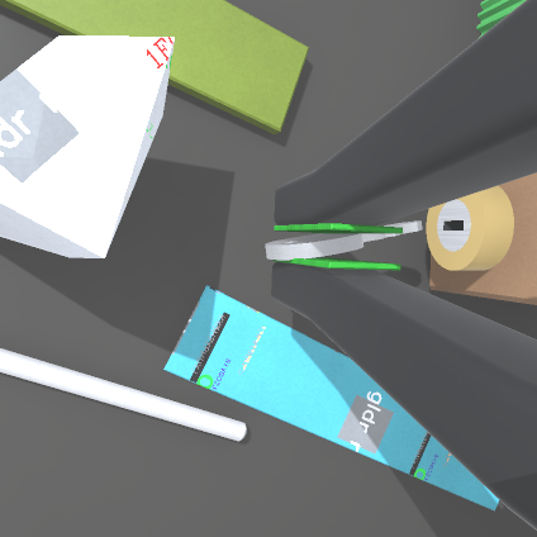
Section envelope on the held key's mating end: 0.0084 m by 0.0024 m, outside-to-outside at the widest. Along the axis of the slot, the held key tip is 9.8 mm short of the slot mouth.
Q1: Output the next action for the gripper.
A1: Swing the held key's tail end 9° up in the image and 9° away from the camera, pivoting on its leading end. Move the held key 2.5 mm toward the camera. Then guide it straight in.

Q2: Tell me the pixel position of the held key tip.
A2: (418, 225)

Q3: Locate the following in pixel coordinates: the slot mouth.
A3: (453, 225)

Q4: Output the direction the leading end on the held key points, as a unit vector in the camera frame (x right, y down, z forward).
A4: [0.84, -0.18, 0.52]

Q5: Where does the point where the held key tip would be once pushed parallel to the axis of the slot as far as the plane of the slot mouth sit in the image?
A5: (447, 226)
